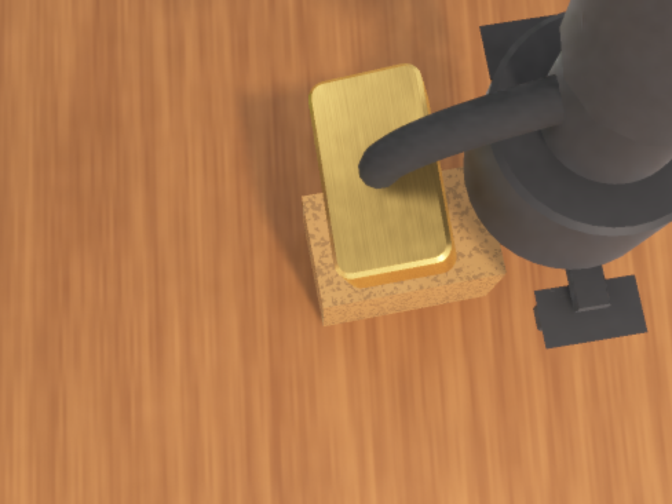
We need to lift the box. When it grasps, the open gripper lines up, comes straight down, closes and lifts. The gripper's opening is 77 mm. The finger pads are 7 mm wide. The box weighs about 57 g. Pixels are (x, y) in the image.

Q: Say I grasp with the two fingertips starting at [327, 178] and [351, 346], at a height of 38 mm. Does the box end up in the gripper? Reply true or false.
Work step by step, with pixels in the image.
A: Way in: clear.
The fingers overlap it by 20 mm from their tips.
Width at the pads: 49 mm
Once gripped, the pads press on it about 5° from head-on.
Weight: about 57 g
Center of mass: [398, 249], 28 mm horizontally from the middle of where it's gripped
The pads can hold that.
Answer: true
